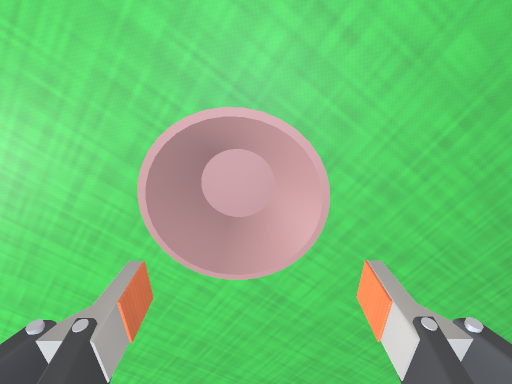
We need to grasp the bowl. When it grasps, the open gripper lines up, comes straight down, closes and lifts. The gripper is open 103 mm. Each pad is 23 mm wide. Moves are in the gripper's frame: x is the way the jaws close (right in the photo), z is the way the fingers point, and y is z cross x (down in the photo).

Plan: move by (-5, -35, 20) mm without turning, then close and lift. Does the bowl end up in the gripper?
Yes

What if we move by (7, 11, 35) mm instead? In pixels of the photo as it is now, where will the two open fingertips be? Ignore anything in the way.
(185, 253) and (346, 252)

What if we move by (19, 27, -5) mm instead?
(193, 326) and (392, 325)

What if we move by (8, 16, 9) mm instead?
(177, 289) and (363, 288)
